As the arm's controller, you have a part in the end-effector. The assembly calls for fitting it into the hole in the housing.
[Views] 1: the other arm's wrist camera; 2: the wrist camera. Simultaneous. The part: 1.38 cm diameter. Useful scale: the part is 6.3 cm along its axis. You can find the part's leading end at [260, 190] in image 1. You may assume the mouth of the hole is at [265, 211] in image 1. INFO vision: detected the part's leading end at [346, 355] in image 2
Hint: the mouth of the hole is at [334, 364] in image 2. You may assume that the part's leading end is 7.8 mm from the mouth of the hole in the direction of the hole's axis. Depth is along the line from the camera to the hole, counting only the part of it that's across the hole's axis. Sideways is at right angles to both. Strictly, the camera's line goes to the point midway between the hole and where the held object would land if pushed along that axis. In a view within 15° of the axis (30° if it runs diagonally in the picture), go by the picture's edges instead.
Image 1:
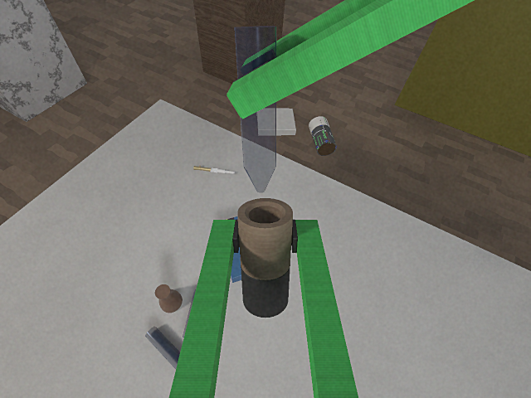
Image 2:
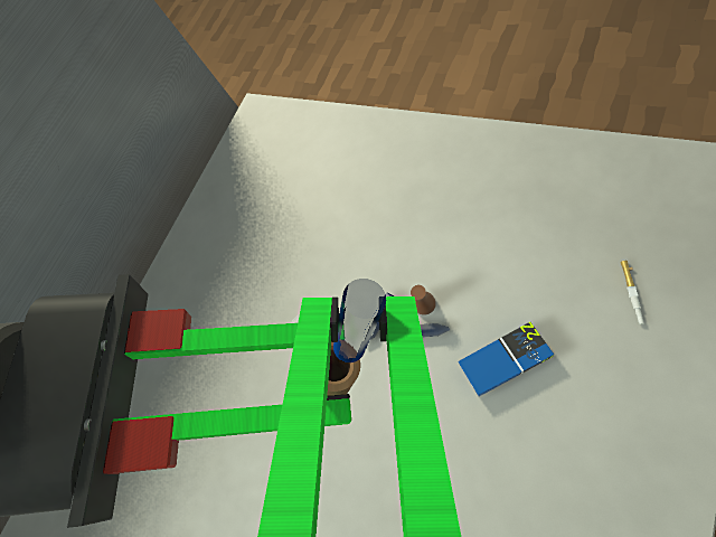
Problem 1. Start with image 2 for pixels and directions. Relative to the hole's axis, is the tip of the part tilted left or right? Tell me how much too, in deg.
Right, 2°
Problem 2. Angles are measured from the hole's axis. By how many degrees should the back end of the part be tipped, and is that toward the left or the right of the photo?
2°, toward the right.
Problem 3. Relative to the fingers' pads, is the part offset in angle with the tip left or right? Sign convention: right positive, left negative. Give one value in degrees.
-7
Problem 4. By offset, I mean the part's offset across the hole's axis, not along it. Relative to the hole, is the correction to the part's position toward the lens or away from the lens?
Toward the lens
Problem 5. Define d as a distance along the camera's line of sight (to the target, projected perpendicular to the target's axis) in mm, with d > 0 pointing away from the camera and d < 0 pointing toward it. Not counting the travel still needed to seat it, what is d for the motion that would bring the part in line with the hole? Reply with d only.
-4.0
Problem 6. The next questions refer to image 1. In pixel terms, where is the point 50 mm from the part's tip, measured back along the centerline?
[256, 68]
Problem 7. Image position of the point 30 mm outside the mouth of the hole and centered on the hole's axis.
[264, 147]
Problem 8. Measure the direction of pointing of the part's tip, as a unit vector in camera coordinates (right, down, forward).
[0.02, 0.85, 0.53]
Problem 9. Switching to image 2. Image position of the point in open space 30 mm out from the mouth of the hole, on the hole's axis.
[341, 345]
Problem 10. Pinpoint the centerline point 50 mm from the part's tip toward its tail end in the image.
[359, 313]
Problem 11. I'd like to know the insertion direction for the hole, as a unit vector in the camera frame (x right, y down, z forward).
[-0.15, 0.46, 0.87]
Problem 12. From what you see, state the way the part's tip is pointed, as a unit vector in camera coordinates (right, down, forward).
[-0.12, 0.48, 0.87]
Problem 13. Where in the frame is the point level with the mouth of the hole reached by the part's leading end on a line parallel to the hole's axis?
[344, 359]
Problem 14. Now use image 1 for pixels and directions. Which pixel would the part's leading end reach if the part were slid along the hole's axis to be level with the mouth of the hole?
[260, 205]
